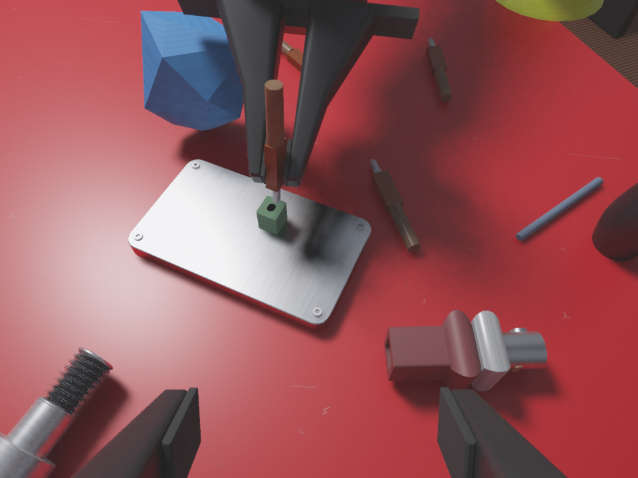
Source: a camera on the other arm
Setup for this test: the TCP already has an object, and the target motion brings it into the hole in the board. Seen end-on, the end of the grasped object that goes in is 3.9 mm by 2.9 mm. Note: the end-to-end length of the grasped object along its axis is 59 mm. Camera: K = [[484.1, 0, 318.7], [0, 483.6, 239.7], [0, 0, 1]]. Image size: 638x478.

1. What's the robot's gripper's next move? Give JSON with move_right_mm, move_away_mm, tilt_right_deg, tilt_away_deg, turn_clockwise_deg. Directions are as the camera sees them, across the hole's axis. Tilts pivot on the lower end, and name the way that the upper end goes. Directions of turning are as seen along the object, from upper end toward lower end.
{"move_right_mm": -2.8, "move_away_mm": 2.4, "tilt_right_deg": -3, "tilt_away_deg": -5, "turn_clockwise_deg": 0}

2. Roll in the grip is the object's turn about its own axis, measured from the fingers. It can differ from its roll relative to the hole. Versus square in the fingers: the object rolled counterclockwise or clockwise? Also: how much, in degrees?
Hard to tell from this view: somewhere between 32 degrees clockwise and 3 degrees counterclockwise. A closer look or another angle would help.

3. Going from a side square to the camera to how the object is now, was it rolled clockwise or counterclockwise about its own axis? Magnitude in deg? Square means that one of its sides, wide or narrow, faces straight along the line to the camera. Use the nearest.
Hard to tell from this view: somewhere between 43 degrees clockwise and 8 degrees clockwise. I'd look again from closer, or from another side.
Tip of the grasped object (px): (276, 201)
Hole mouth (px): (271, 207)
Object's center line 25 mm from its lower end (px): (275, 158)
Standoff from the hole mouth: 6.9 mm
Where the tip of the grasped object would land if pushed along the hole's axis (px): (277, 210)
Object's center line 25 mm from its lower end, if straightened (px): (272, 163)
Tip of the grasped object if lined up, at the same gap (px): (270, 198)
